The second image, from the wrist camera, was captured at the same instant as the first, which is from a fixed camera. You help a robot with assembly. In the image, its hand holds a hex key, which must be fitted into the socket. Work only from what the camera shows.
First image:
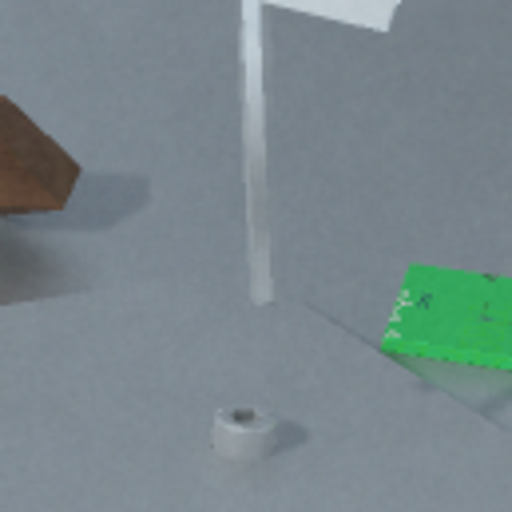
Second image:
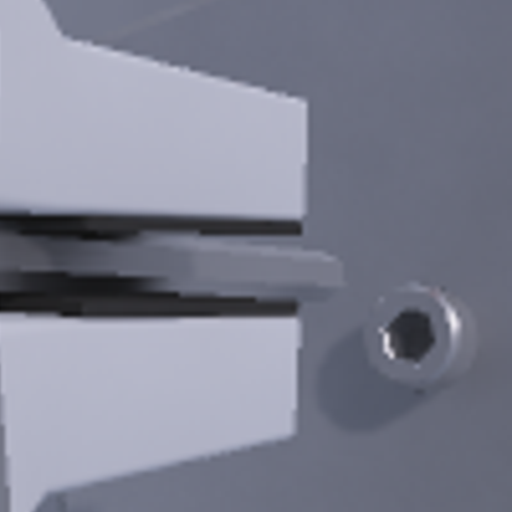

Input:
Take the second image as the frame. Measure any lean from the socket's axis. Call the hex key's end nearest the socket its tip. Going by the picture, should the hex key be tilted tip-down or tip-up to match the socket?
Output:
tip-down

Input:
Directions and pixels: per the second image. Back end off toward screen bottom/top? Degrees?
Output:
Toward screen bottom, 3°

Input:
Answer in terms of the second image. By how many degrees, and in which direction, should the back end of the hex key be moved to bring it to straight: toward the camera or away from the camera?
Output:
9°, away from the camera

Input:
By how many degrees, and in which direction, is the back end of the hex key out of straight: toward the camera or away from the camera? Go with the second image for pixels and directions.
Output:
9°, toward the camera

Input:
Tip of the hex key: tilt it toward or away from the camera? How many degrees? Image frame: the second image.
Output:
Toward, 9°

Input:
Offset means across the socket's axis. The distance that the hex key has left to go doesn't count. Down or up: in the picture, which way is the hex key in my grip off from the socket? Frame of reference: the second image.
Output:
up

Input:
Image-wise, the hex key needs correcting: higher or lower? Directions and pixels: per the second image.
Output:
Lower

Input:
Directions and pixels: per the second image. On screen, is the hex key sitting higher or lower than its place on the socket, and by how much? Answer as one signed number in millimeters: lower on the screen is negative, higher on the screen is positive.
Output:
+2.8 mm
